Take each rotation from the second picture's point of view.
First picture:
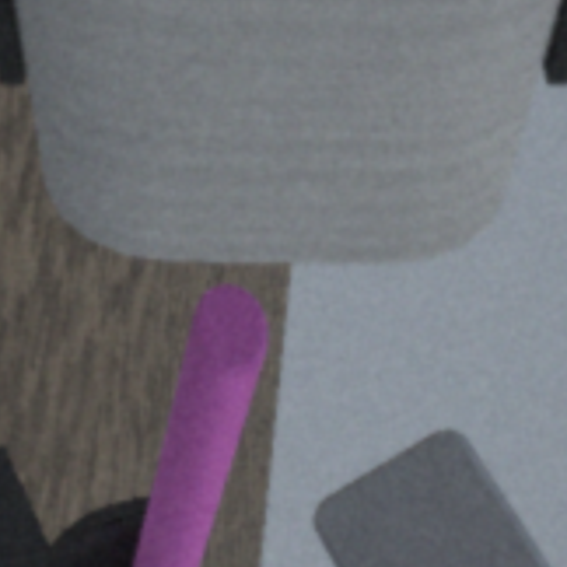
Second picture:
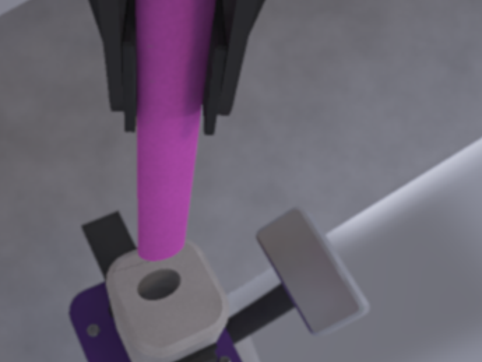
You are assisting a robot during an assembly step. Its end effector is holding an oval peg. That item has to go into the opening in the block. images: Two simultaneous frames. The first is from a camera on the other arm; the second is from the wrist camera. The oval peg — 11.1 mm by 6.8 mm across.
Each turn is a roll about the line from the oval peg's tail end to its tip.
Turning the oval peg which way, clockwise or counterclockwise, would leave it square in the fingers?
clockwise
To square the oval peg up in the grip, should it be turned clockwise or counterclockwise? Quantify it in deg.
clockwise, 27 degrees
